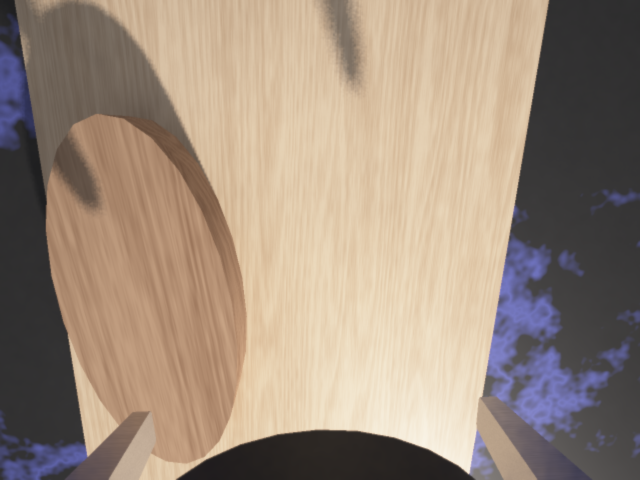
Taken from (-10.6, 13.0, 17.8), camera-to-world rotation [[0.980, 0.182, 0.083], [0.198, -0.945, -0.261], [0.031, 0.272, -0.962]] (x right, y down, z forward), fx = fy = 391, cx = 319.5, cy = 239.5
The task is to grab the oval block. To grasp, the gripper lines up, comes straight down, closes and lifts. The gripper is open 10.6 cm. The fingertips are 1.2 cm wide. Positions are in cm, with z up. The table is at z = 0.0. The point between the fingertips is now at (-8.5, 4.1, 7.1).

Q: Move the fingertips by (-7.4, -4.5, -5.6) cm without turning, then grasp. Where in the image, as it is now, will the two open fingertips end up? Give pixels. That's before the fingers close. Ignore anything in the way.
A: (31, 396) and (254, 387)

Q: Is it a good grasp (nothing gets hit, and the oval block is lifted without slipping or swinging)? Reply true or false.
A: true
